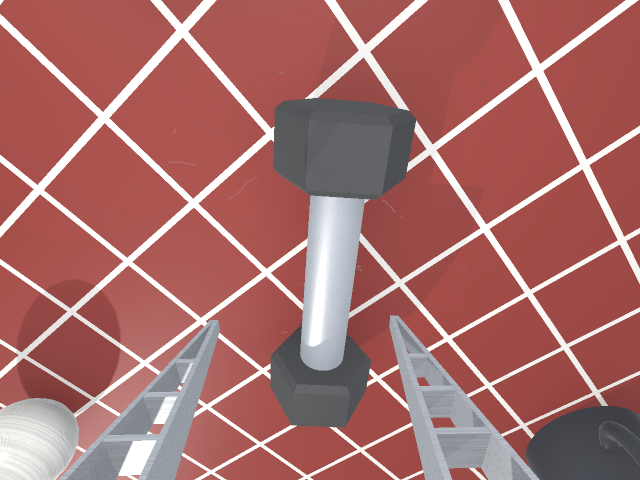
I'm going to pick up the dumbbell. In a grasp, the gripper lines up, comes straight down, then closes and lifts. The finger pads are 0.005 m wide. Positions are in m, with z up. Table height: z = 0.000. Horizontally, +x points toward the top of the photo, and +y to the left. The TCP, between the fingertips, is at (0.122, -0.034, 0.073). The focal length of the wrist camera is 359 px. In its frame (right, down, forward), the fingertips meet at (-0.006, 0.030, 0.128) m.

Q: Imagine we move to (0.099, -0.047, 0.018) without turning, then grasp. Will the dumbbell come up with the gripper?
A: Yes.

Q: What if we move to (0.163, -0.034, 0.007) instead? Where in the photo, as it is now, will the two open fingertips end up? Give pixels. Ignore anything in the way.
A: (242, 162) and (372, 159)

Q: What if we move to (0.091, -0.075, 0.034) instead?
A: (330, 322) and (454, 319)
